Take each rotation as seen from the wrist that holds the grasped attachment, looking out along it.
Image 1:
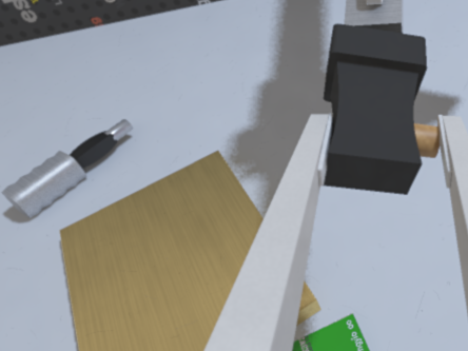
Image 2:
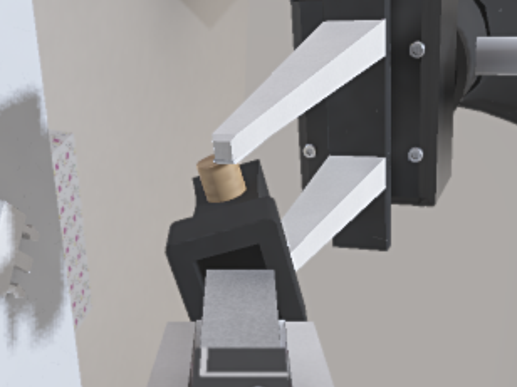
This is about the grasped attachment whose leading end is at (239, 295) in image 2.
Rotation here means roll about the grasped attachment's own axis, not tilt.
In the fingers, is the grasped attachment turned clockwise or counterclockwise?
clockwise
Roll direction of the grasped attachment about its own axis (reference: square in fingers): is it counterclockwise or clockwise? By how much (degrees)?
11° clockwise
